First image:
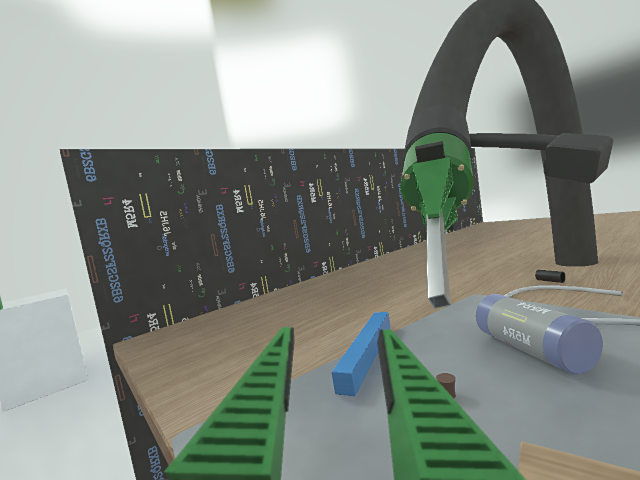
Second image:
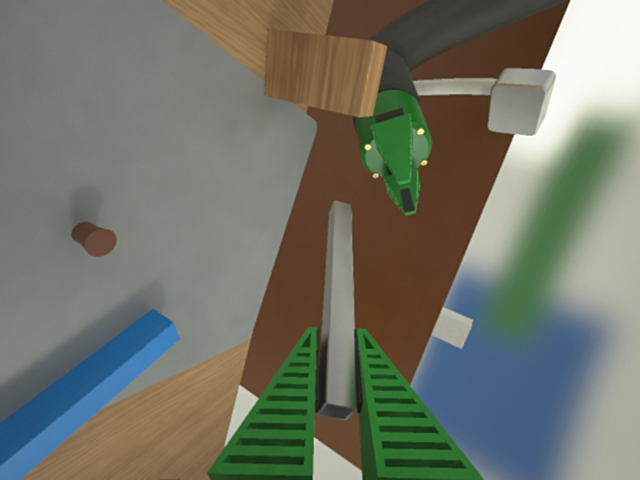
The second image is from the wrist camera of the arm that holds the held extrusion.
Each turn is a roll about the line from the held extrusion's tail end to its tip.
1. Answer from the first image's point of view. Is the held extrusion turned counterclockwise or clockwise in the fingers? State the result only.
Counterclockwise
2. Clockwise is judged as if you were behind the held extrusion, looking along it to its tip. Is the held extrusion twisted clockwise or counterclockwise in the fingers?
Clockwise
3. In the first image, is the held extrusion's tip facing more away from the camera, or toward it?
Toward
